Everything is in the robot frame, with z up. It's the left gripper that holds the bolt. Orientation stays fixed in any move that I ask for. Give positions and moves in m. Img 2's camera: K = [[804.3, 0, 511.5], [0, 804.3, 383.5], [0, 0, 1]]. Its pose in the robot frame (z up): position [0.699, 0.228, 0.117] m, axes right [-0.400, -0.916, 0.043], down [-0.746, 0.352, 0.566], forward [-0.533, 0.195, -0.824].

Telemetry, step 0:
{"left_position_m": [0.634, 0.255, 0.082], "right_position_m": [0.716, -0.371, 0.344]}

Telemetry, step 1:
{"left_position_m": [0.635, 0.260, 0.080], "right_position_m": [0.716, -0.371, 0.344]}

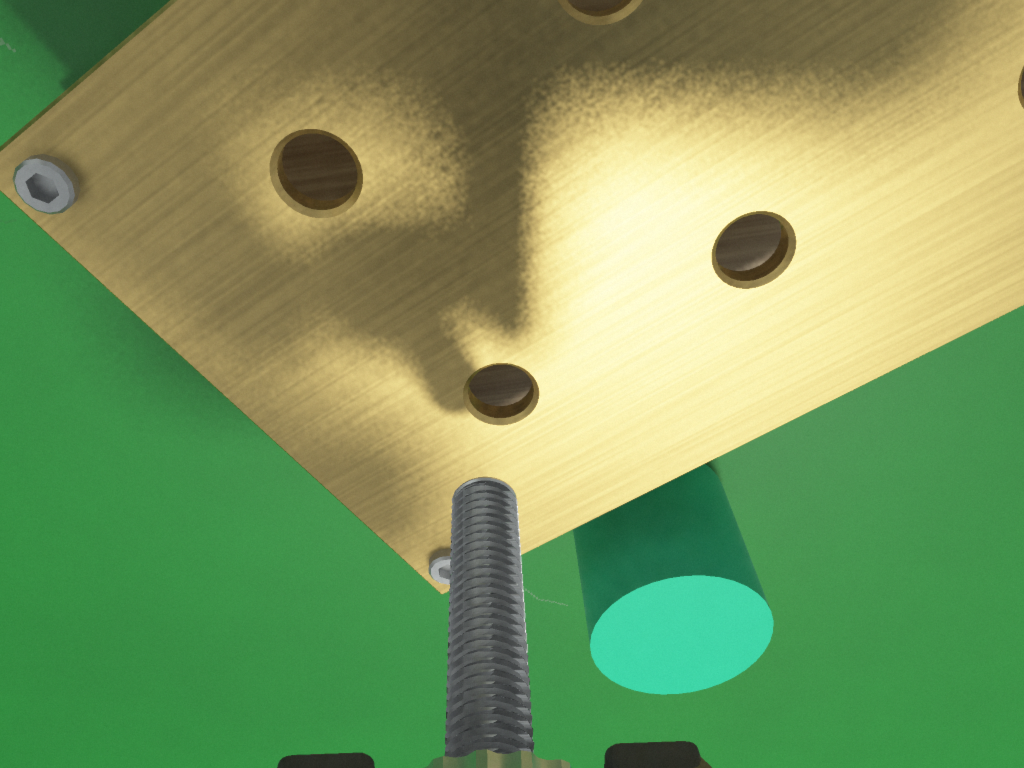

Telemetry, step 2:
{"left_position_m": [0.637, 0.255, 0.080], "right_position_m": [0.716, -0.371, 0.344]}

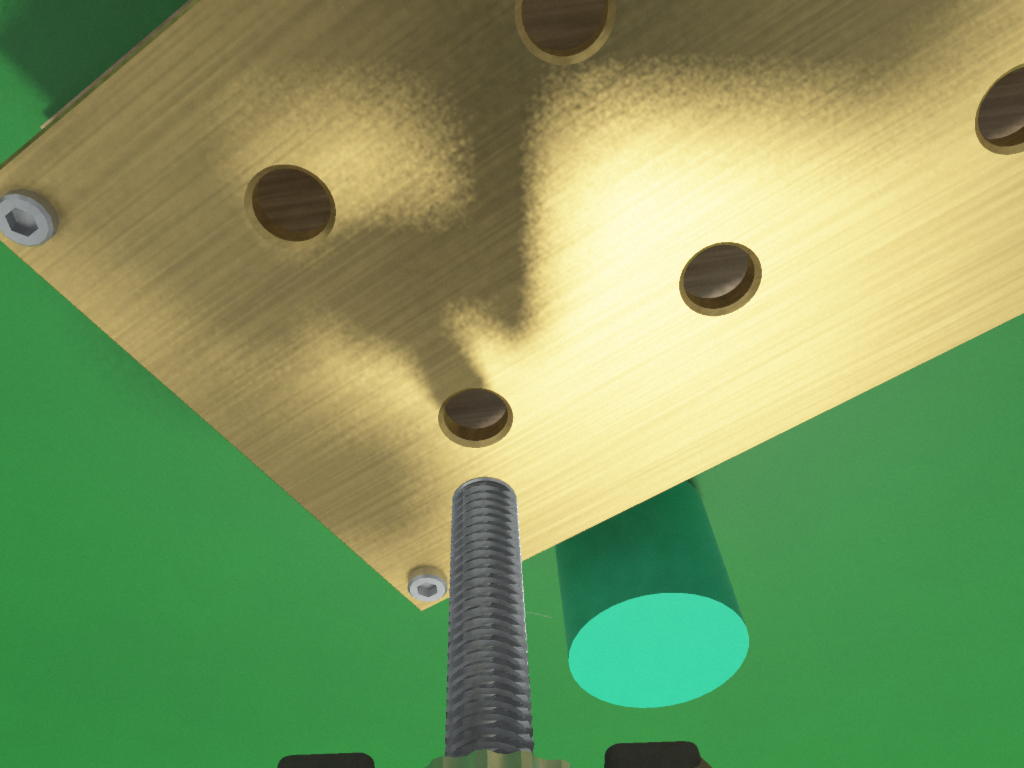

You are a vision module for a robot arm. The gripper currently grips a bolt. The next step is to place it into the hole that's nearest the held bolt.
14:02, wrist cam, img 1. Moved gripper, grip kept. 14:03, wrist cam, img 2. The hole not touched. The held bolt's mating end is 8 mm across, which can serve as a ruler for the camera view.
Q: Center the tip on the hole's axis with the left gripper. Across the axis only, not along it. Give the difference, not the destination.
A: [0.001, 0.001, 0.000]
